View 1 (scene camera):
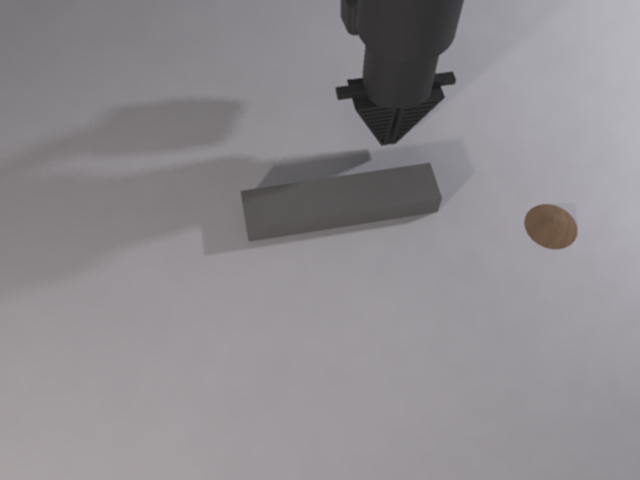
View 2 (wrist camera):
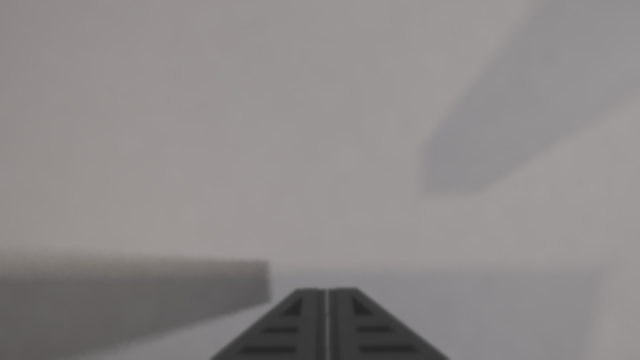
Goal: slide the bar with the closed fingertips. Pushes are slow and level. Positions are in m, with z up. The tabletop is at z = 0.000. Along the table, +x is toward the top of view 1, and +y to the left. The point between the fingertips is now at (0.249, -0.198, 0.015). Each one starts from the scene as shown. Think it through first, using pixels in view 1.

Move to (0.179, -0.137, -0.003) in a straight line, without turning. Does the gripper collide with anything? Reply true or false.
Path of the gripper's tip: (387, 139) to (313, 221)
Height above the table: 0.015 m to -0.003 m
After 0.042 m, a finger hits the bar at (354, 173).
Answer: true

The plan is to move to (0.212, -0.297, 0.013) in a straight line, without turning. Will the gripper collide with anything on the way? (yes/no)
Path of the gripper's tip: (387, 139) to (511, 177)
Height above the table: 0.015 m to 0.013 m
Nothing is in the way.
Answer: no

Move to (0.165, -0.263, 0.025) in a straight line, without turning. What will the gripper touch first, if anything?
Path of the gripper's tip: (387, 139) to (479, 219)
Height above the table: 0.015 m to 0.025 m
After 0.031 m, a finger hits the bar at (407, 166).
Answer: The bar

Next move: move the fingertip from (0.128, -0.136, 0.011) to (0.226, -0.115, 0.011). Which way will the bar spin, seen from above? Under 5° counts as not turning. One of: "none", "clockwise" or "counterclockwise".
Center of mass: (340, 201)
Path: (312, 269) to (287, 163)
Looking along the push, its line passes 0.034 m left of the center of mass.
Pushing on the left turns it clockwise.
Answer: clockwise

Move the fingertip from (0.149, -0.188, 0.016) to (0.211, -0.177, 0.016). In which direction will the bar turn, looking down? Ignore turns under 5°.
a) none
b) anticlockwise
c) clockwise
Center of mass: (340, 201)
Path: (381, 243) to (363, 175)
Looking along the push, its line passes 0.022 m right of the center of mass.
Pushing on the right turns it counterclockwise.
Answer: b

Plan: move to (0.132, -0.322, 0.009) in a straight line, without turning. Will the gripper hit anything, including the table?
Path of the gripper's tip: (387, 139) to (557, 267)
Height above the table: 0.015 m to 0.009 m
After 0.033 m, a finger hits the bar at (411, 165).
Answer: Yes.

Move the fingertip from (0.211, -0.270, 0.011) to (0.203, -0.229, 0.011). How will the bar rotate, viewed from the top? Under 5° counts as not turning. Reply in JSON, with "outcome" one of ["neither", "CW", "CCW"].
Center of mass: (340, 201)
Path: (477, 179) to (427, 187)
The line of the push goes through the center of mass.
That leaves almost no lever to turn it.
Answer: {"outcome": "neither"}
